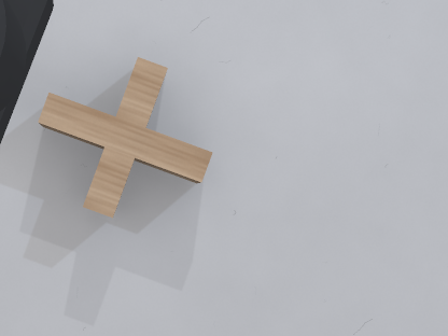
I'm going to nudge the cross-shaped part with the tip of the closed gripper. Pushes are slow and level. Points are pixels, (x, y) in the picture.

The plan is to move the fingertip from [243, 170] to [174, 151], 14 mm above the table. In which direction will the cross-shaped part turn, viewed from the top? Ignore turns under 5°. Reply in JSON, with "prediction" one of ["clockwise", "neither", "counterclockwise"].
{"prediction": "neither"}
